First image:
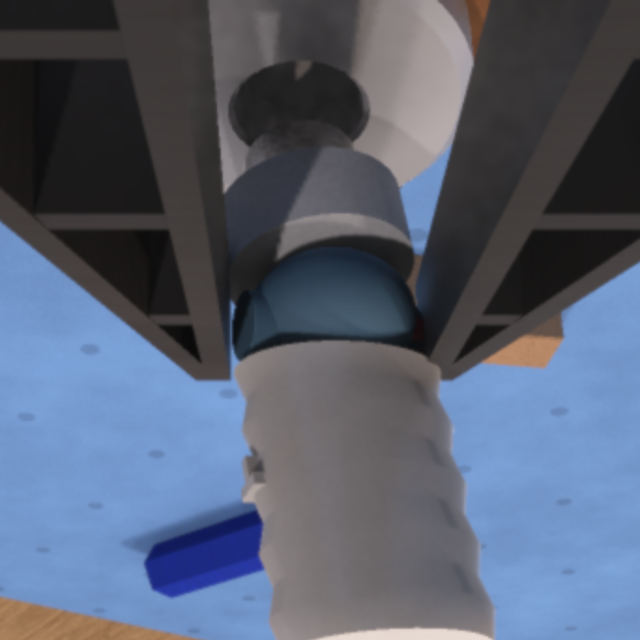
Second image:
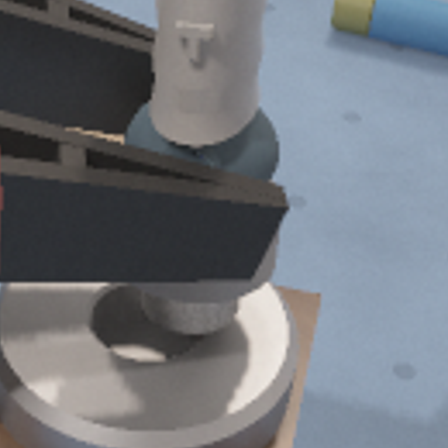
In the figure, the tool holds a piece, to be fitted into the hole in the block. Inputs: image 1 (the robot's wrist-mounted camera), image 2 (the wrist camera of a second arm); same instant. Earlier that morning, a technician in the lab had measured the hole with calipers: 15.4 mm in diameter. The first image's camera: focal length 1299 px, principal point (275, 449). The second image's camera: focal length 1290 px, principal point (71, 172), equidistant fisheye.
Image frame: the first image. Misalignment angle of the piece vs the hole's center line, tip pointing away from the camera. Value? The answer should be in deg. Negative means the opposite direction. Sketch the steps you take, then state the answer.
If it were straight, the piece would be seen about 49° from end-on
It's seen about 50° from end-on
Its back end leans 50 - 49 = 1° farther from the camera, so its tip points closer to the camera
So: -1

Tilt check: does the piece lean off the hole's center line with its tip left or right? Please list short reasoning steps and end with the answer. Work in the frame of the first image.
Tip at (298, 156)
50 mm back along its center line: (368, 527)
If it were straight, that would be at (302, 531)
The difference has a component of 65.3 px right
At about 9.68 px/mm, that's 65.3 / 9.68 = 6.7 mm
Its back end leans asin(6.7 / 50) = 8° that way, so its tip points left
So: left

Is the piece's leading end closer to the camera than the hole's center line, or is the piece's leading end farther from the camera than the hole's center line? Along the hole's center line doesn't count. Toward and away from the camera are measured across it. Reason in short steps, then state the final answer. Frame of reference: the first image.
The first image: tip at (298, 156), hole at (299, 113)
The second image: tip at (189, 305), hole at (147, 316)
Let g be the gap along the axis, d the offset away from the first image's camera, and s the offset to the right in the first image
s ≈ -0.1 mm
In the first image it looks 5.1 mm out along the axis: 0.73 g + 0.68 d = 5.1
In the second image it looks 5.6 mm across the axis (right is positive): 0.98 d - 0.19 s = 5.6
Solving: g = 1.7 mm, d = 5.7 mm
So: farther

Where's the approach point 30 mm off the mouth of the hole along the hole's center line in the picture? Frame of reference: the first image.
(301, 324)

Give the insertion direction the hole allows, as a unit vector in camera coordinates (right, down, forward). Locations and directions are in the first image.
[0.00, -0.88, 0.47]

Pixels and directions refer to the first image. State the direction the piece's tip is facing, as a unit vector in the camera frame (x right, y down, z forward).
[-0.14, -0.87, 0.47]

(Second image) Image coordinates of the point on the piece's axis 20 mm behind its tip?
(199, 178)

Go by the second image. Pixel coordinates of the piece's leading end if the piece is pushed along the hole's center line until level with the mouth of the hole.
(188, 315)

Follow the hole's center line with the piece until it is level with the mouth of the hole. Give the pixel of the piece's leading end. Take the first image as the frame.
(298, 145)

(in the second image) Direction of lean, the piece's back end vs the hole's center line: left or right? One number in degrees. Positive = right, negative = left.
-1
